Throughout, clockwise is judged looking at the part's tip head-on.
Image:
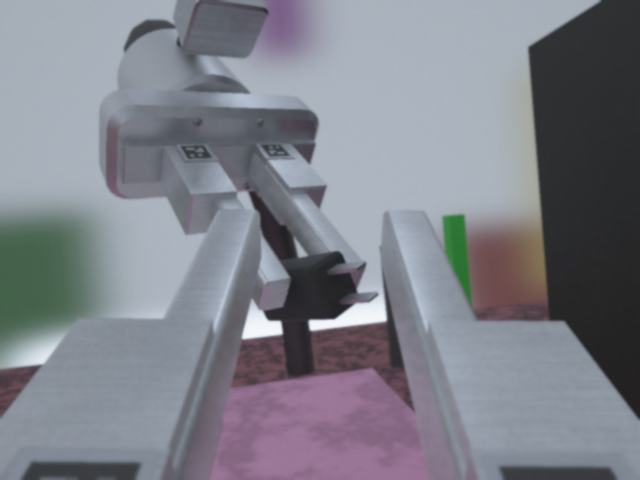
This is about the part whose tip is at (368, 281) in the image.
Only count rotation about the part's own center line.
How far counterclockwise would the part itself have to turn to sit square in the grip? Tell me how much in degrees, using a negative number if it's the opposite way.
-17.5
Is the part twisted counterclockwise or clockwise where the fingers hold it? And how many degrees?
17.5° counterclockwise
